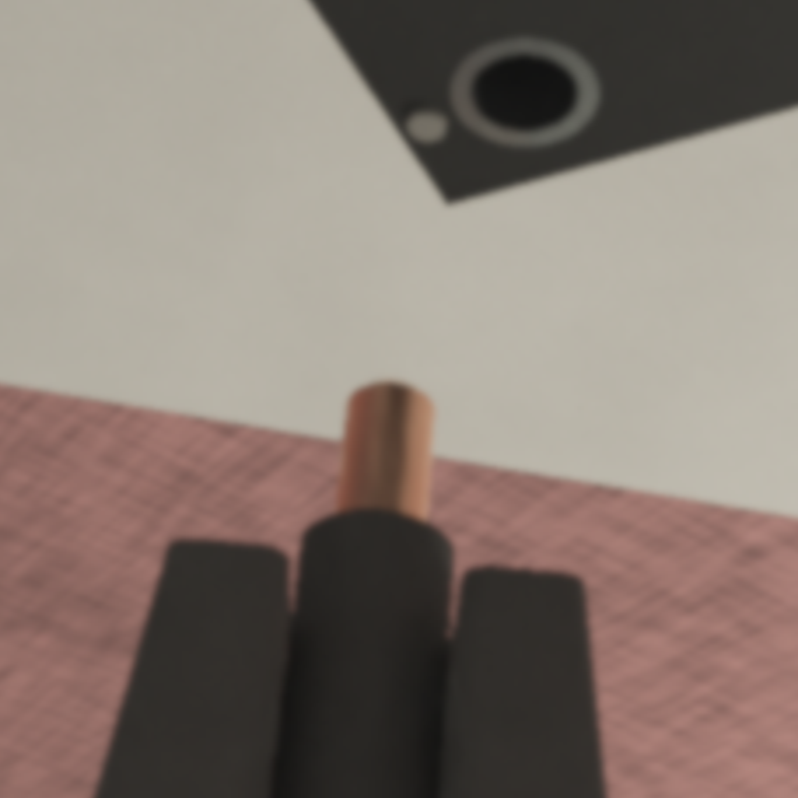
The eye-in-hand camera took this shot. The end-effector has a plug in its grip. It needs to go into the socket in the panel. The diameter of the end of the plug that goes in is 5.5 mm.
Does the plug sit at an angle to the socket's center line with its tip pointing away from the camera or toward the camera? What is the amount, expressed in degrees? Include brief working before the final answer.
If it were straight, the plug would be seen about 54° from end-on
It's seen about 54° from end-on
Its tail end leans 54 - 54 = 0°
Answer: 0 deg
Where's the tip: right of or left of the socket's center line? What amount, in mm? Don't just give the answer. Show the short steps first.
Tip at (391, 397), socket at (524, 93)
Gap along the axis ≈ 5.0 mm
Pushed straight in, it lands at (397, 332)
Its miss has a component of 107.2 px left
Scale that way ≈ 17.4 px/mm
Offset = 107.2 / 17.4 = 6.2 mm
Answer: left, 6.2 mm
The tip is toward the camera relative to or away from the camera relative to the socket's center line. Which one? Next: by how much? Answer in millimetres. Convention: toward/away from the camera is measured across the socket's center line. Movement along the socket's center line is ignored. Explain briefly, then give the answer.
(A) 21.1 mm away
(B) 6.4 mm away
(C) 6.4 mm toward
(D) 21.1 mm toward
Tip at (391, 397), socket at (524, 93)
Gap along the axis ≈ 5.0 mm
Pushed straight in, it lands at (397, 332)
Its miss has a component of 245.8 px away from the camera
Scale that way ≈ 11.63 px/mm
Offset = 245.8 / 11.63 = 21.1 mm
Answer: A
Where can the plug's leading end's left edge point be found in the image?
(360, 395)
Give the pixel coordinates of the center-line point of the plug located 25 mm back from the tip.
(357, 766)
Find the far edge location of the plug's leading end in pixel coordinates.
(390, 416)
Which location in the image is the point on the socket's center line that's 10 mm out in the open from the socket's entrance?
(515, 239)
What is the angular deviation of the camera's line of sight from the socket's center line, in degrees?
46 deg
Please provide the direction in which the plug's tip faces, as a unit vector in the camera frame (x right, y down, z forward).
[0.09, -0.88, 0.48]
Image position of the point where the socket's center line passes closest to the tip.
(520, 164)
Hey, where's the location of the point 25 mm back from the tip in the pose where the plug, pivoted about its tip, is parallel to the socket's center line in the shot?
(357, 766)
